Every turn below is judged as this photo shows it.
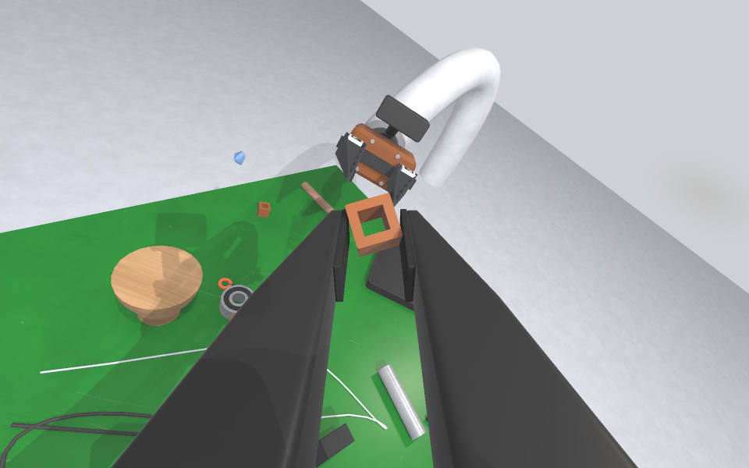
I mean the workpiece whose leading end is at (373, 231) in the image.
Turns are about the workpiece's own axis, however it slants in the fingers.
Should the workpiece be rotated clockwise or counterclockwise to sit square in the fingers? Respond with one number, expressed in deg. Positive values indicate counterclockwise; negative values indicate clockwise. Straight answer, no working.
-17
